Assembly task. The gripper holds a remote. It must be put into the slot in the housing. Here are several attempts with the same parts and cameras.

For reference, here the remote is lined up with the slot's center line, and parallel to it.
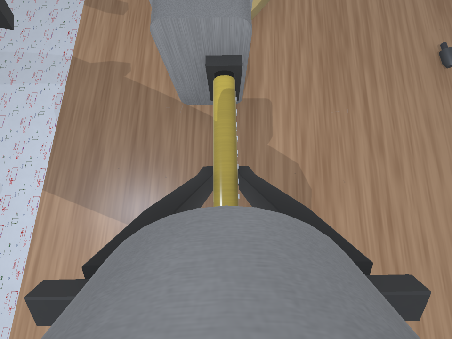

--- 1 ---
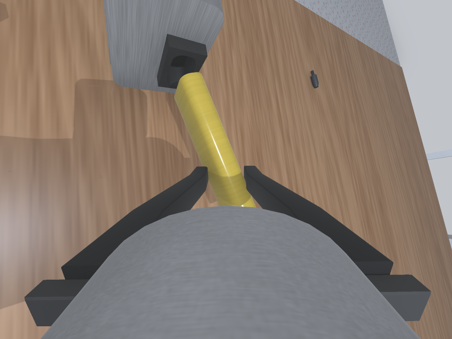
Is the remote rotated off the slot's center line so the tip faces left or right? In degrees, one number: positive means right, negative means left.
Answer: -14
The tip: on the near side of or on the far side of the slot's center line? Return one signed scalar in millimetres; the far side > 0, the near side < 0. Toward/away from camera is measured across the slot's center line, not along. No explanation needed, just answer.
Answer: -4.7
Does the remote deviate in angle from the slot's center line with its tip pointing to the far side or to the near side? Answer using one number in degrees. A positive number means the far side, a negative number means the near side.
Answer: -6
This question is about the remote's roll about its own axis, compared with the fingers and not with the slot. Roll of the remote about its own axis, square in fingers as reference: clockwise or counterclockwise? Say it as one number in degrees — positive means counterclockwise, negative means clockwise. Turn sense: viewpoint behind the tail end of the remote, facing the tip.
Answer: -27
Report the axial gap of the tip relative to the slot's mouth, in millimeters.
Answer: 16.9

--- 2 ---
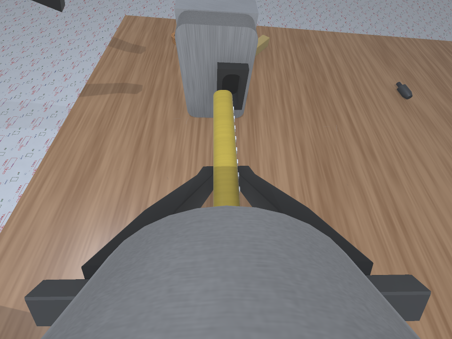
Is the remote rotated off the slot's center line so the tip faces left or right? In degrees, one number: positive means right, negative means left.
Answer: 0
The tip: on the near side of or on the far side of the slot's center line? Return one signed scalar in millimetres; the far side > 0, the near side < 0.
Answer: 6.1
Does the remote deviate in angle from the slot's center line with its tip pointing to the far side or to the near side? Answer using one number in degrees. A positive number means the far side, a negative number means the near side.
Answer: 0
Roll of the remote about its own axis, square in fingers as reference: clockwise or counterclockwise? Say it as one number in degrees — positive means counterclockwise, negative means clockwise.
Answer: 0
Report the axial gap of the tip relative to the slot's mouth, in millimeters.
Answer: 13.2

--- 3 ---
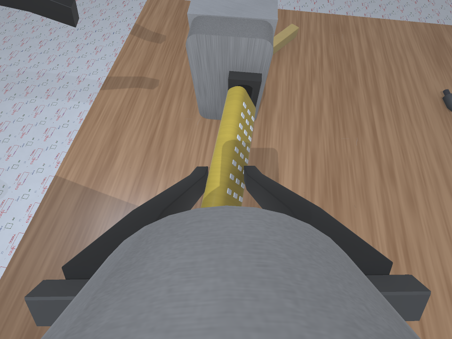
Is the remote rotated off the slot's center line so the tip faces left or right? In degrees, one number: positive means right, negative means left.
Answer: 4
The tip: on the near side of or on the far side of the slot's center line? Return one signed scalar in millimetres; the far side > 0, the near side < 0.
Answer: -0.1
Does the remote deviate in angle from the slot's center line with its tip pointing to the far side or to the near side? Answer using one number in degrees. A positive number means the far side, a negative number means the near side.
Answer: 1
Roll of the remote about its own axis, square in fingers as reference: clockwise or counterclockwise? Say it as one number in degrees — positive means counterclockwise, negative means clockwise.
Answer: 30
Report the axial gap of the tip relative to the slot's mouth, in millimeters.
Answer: 1.5

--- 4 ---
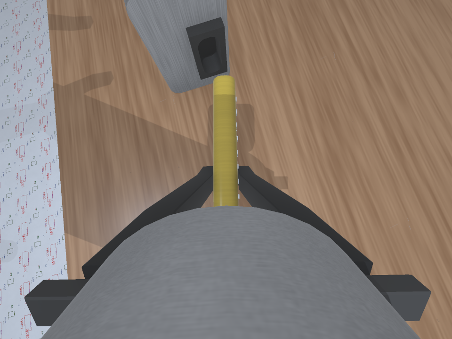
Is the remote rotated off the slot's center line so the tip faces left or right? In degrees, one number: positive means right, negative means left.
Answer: 16
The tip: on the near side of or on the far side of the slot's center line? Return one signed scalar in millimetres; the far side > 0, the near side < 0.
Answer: 6.8
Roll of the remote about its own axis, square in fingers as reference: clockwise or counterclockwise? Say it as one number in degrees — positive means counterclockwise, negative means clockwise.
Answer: 0
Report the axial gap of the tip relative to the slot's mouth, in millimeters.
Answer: 33.0

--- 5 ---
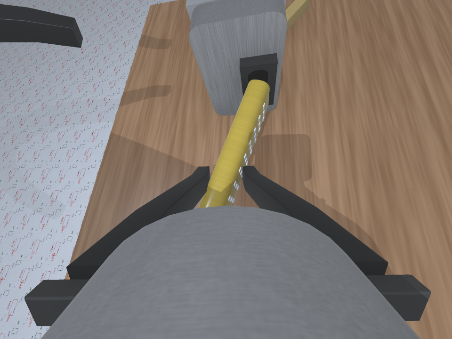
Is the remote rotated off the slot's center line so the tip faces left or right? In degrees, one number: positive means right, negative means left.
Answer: 21
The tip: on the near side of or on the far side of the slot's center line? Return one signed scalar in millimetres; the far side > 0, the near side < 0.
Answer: 3.2
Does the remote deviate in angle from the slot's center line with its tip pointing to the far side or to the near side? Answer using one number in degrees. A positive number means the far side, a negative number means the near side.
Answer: -4
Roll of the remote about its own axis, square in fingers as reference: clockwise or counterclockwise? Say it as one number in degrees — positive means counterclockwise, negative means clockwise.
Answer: 11
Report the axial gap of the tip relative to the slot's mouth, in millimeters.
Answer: 5.1

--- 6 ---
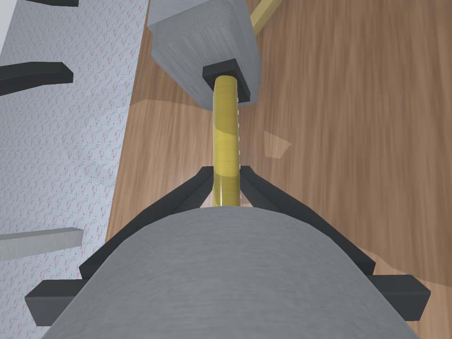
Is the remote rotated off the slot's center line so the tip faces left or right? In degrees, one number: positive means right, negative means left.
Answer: -4
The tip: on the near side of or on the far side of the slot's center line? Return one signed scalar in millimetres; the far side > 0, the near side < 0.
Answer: -4.6
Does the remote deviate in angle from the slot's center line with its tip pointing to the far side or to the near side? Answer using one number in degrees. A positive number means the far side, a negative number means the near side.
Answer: 1
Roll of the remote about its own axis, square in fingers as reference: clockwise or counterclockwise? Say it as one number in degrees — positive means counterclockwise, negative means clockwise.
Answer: -9
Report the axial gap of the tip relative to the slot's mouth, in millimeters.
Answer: 3.0

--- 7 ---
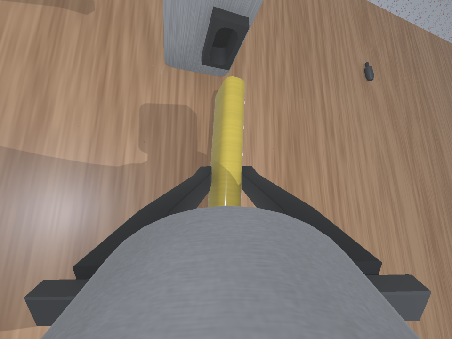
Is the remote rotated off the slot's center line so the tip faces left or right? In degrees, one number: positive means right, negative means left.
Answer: 5
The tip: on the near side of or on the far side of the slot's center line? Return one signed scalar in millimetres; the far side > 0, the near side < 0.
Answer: 10.7
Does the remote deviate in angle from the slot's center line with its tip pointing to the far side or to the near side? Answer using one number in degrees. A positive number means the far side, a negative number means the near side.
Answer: 1
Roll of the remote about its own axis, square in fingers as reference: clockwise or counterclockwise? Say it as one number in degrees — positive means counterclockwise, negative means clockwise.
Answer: -21
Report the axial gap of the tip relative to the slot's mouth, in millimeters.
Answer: 36.8
